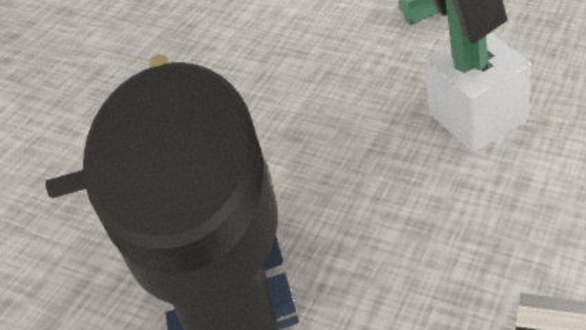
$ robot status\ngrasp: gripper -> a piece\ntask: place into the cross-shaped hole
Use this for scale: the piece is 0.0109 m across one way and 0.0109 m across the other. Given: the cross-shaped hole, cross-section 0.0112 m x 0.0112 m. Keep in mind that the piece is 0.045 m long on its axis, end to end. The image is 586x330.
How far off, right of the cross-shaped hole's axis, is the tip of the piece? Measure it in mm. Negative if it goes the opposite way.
-2.4

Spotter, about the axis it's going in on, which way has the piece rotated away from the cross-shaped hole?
Counterclockwise

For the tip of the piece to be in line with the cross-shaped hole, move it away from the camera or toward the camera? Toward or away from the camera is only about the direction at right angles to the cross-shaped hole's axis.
away

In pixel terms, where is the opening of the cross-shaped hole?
[477, 60]

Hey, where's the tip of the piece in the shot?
[469, 60]

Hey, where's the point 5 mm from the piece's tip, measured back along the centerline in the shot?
[468, 48]

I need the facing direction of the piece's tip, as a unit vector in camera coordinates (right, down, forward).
[0.06, 0.71, 0.70]

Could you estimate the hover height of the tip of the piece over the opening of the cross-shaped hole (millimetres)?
1.4 mm

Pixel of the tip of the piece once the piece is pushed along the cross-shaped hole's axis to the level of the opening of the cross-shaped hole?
[469, 63]

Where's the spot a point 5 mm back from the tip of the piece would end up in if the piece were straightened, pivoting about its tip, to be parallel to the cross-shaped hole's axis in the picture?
[469, 48]
